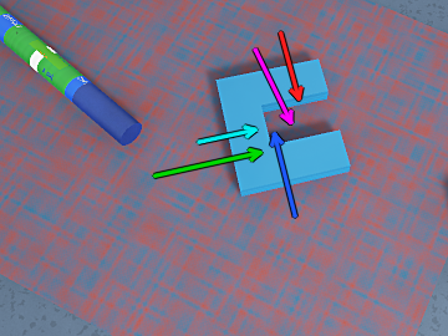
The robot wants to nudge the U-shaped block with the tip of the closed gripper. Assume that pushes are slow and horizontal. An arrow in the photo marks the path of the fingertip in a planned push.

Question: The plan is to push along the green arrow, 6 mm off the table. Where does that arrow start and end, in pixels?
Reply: From (154, 175) to (260, 152)

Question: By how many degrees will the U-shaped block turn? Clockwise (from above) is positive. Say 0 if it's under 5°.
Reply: -14
